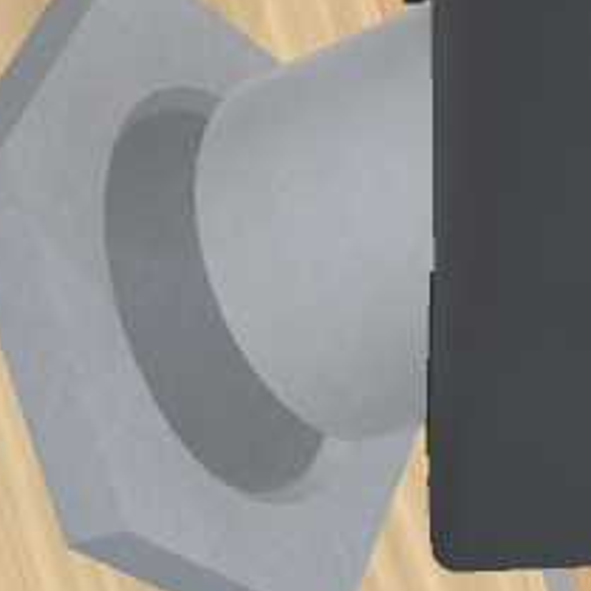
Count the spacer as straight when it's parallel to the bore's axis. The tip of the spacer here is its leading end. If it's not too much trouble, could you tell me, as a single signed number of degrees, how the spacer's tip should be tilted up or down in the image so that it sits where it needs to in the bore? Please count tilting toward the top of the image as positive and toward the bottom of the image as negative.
+2.8°

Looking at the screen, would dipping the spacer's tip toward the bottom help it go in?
No

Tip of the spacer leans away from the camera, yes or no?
Yes
